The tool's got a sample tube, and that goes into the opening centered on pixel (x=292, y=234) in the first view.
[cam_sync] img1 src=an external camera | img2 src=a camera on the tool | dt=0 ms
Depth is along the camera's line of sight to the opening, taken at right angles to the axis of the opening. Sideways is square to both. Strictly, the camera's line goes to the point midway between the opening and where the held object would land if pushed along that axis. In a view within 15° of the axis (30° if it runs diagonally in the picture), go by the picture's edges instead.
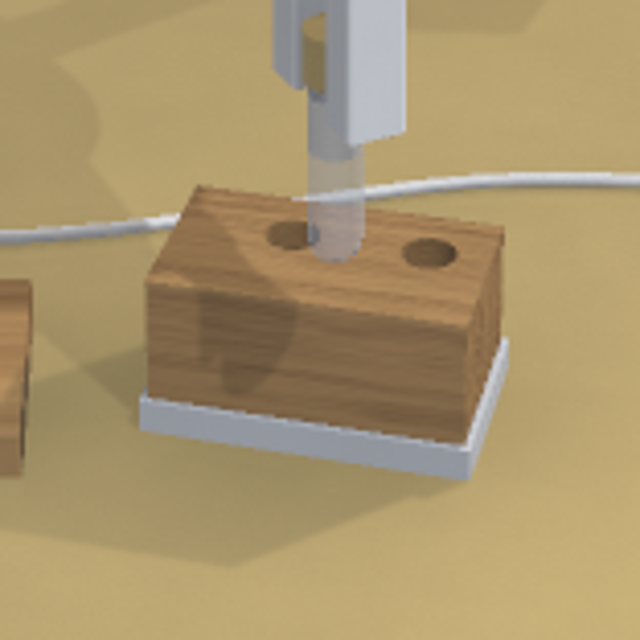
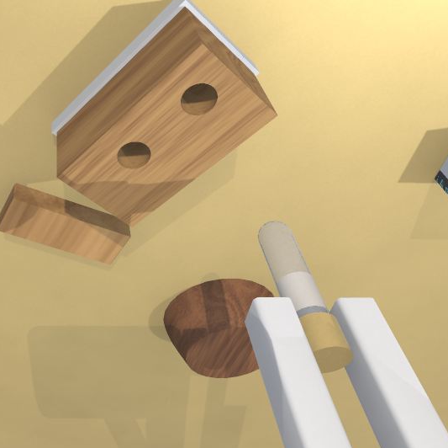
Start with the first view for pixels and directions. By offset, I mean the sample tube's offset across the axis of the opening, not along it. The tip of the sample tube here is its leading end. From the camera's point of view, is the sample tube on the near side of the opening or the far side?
The near side.
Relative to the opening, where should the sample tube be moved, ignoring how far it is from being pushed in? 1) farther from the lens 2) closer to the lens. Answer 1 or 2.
1
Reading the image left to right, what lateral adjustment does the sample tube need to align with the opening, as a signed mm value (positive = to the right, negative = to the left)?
-6.7 mm
